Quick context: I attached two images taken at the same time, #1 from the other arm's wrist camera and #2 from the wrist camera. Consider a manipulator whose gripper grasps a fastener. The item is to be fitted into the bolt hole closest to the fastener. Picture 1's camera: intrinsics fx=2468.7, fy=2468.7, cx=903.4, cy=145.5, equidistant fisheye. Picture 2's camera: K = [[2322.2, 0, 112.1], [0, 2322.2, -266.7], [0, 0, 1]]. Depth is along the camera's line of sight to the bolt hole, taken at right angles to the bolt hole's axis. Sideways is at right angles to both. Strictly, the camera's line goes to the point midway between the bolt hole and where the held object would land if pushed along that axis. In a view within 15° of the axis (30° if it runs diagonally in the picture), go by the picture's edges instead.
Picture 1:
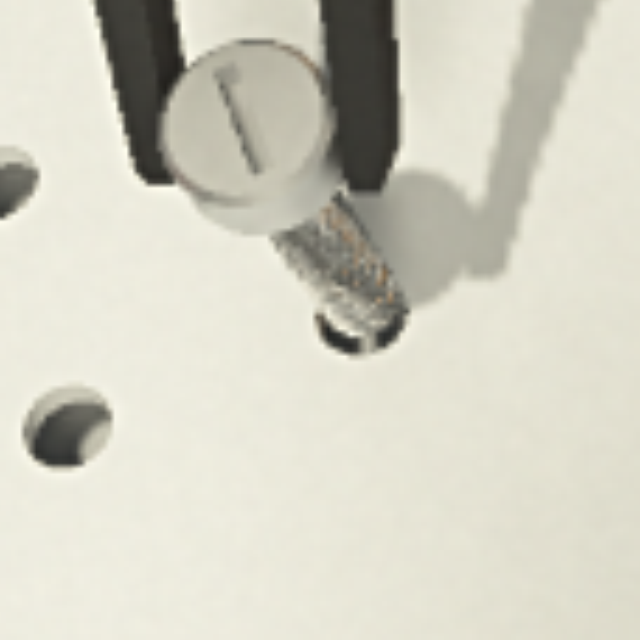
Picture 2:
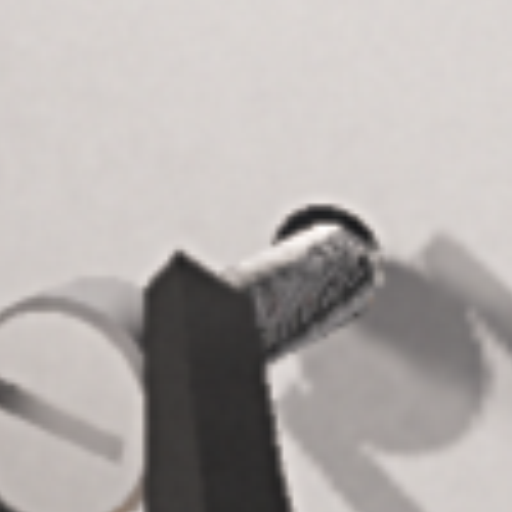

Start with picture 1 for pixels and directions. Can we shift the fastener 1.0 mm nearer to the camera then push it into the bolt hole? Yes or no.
No. Tilt the fastener's back end 5.6 degrees to the right and 10.6 degrees further from the camera, pivoting on its tip. Then make that move, and slide it straight in.
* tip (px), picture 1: (361, 300)
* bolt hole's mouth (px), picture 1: (361, 314)
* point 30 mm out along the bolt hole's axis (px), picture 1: (304, 145)
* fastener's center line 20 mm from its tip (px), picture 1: (316, 230)
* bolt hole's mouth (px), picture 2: (327, 260)
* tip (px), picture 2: (334, 273)
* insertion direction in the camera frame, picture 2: [0.33, -0.14, 0.93]
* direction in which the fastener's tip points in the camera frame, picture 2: [0.47, 0.01, 0.88]
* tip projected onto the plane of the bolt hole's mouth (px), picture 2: (337, 269)
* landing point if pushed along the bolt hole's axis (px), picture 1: (363, 305)
